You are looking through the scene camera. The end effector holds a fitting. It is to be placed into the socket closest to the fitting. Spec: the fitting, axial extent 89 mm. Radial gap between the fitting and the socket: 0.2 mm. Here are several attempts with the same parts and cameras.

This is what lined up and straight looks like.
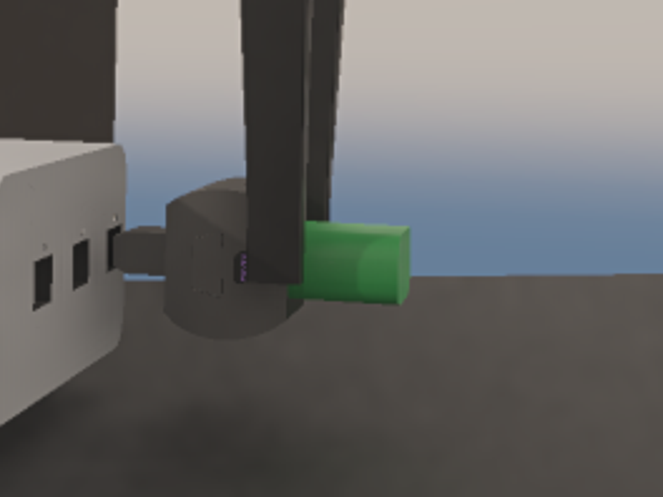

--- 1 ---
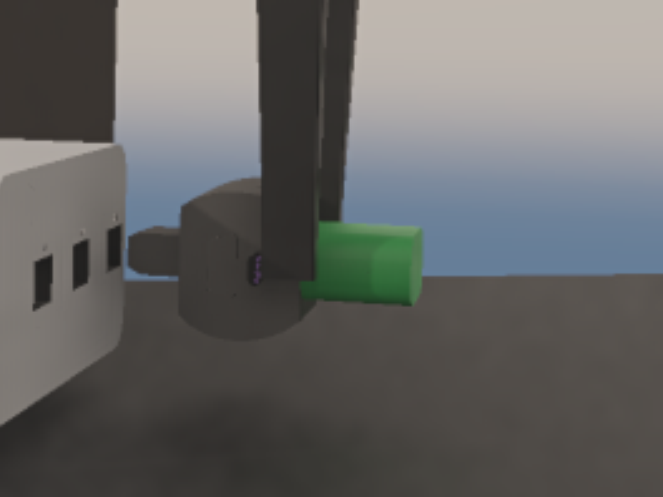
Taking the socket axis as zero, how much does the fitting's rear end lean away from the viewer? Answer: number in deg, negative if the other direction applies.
0.0
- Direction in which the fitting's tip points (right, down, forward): [-0.96, -0.03, 0.28]

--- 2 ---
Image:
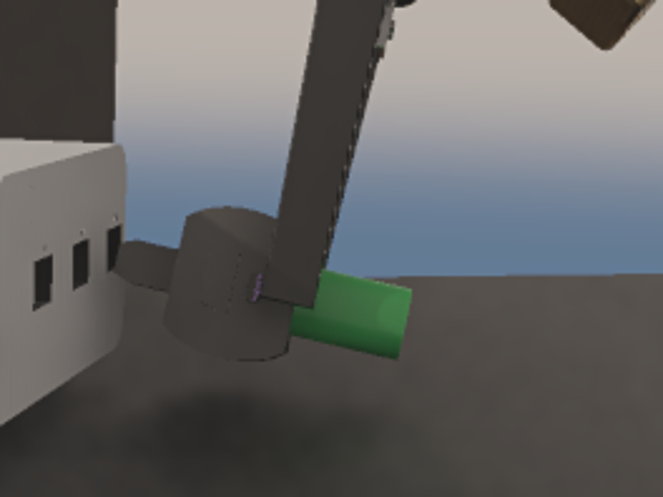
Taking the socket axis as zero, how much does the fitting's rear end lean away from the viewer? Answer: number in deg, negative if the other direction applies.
6.7
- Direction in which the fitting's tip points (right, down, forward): [-0.96, -0.21, 0.18]

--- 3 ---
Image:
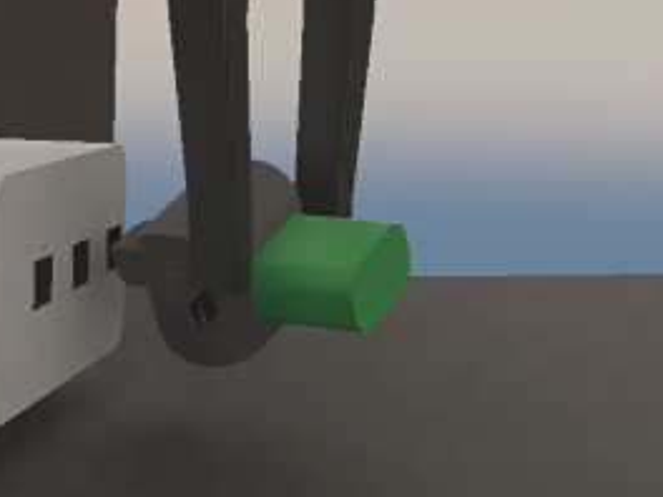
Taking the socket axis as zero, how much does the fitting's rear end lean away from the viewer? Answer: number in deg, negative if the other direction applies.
-20.6
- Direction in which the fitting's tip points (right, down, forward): [-0.80, -0.02, 0.60]

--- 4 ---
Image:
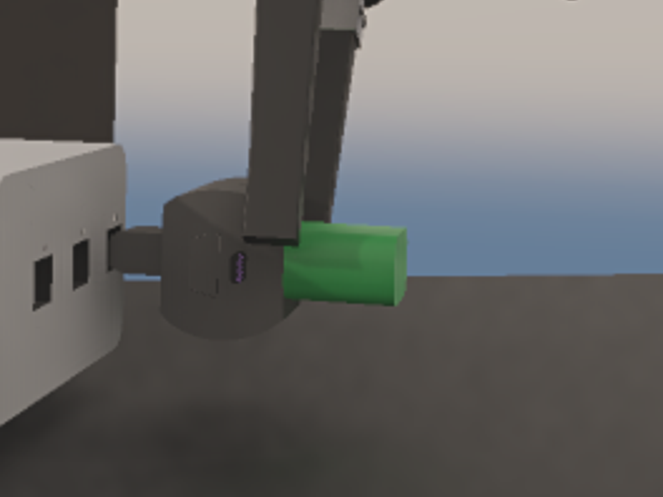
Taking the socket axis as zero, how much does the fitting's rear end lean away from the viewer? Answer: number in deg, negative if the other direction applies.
0.0
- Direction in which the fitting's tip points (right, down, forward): [-0.96, -0.03, 0.28]

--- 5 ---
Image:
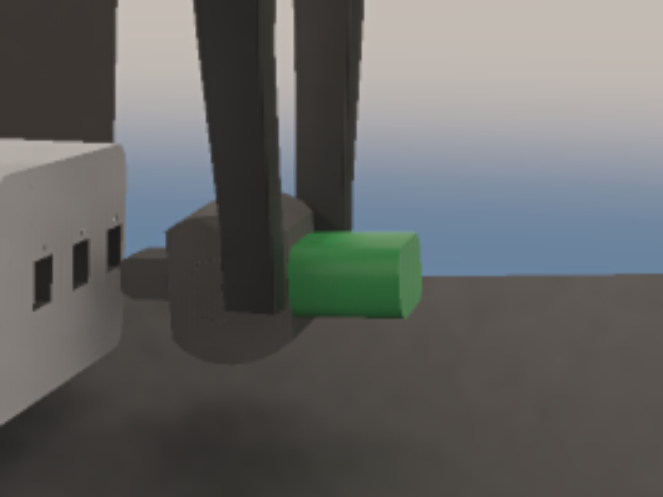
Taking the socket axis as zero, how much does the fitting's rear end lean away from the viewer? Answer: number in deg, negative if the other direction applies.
-5.1
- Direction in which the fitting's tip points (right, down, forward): [-0.93, 0.04, 0.36]
